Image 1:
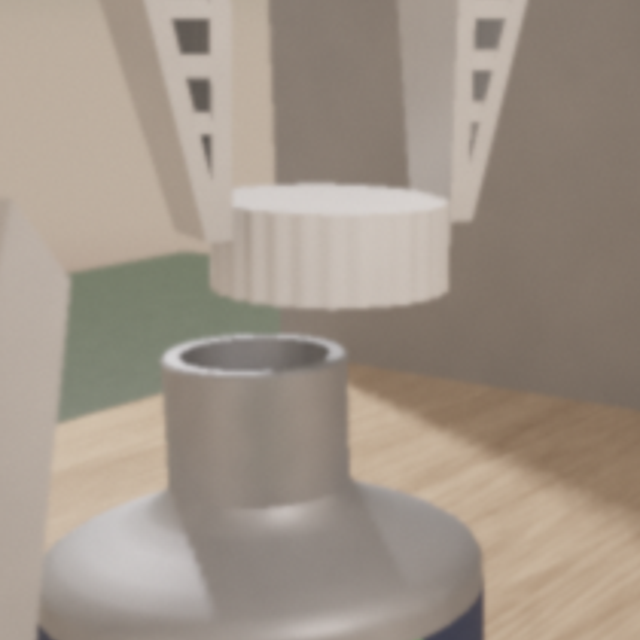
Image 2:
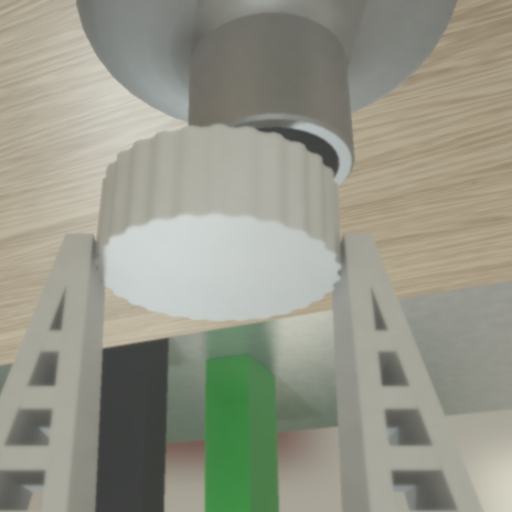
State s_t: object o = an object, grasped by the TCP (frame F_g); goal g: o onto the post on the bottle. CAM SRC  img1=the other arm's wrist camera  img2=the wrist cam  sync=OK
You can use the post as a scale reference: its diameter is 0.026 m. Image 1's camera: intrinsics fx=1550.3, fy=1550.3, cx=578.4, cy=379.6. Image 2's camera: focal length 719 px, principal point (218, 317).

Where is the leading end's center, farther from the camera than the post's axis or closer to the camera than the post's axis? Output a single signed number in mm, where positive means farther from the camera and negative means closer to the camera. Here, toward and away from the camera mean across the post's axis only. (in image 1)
-4.9
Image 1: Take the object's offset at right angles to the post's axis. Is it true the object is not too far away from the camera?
Yes
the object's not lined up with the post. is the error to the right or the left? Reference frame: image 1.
to the right
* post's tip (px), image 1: (254, 353)
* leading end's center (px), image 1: (330, 286)
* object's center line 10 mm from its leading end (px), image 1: (330, 214)
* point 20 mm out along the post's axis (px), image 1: (248, 213)
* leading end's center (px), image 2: (220, 197)
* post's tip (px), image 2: (270, 169)
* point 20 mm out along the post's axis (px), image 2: (274, 286)
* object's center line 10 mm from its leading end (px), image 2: (218, 261)
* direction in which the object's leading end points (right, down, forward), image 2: [0.03, -0.93, 0.37]
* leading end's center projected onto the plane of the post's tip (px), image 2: (220, 134)
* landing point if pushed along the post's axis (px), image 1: (332, 359)
